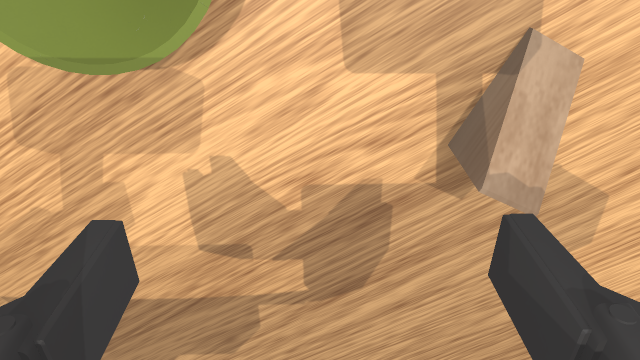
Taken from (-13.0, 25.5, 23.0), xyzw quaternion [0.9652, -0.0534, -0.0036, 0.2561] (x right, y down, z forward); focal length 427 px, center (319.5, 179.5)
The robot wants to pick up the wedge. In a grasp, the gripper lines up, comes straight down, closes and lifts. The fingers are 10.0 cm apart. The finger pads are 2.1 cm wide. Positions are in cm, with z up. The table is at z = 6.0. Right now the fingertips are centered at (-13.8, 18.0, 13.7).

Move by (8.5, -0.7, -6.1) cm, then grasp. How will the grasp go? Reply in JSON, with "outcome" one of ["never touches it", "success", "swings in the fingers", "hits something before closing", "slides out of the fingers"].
{"outcome": "success"}

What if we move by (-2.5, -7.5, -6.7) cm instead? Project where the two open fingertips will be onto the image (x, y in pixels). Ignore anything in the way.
(180, 287) and (380, 283)

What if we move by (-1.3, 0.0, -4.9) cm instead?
(146, 171) and (412, 167)
